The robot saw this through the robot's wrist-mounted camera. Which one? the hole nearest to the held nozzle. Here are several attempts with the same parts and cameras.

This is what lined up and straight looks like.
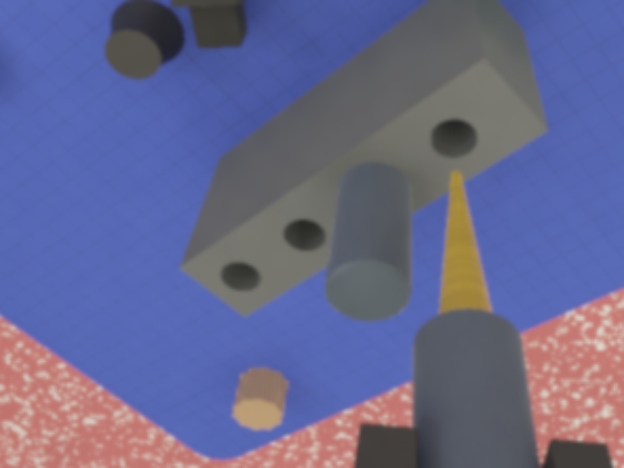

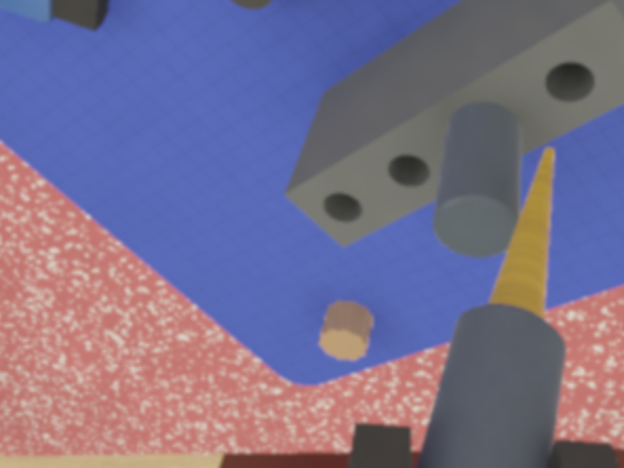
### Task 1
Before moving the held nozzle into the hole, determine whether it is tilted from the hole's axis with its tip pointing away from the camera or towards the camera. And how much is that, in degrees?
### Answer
3° towards
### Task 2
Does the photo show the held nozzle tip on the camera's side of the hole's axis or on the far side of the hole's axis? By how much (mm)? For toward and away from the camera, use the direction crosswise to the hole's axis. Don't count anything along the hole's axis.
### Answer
2 mm to the far side
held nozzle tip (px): [549, 151]
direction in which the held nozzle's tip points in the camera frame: [0.31, -0.63, 0.71]

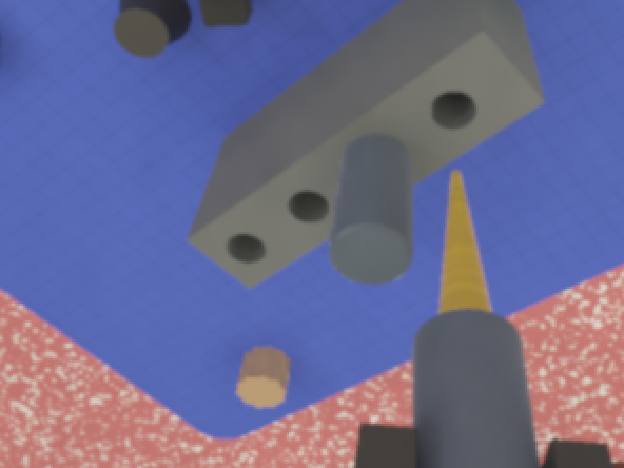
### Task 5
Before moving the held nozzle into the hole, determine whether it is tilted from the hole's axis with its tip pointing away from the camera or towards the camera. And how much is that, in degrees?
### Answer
0°
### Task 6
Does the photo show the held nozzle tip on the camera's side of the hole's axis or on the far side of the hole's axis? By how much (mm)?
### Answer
2 mm to the far side
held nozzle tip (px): [456, 174]
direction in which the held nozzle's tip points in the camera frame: [0.05, -0.55, 0.84]

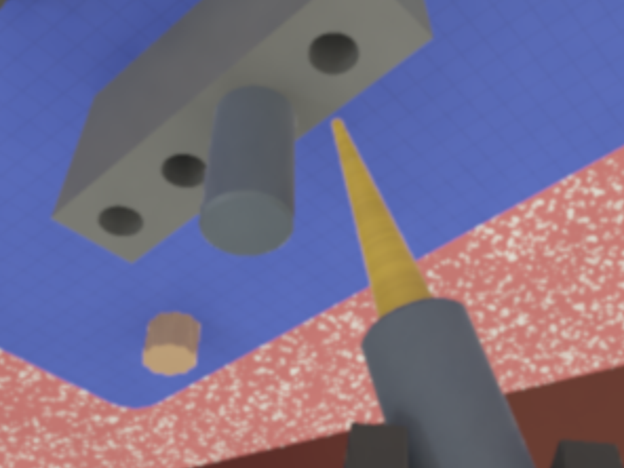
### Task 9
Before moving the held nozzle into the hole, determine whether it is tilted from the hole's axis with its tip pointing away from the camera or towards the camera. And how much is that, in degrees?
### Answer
10° towards
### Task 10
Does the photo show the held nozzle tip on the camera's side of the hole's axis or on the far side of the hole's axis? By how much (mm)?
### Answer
5 mm to the far side
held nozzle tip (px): [336, 122]
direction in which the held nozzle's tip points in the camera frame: [-0.30, -0.71, 0.63]
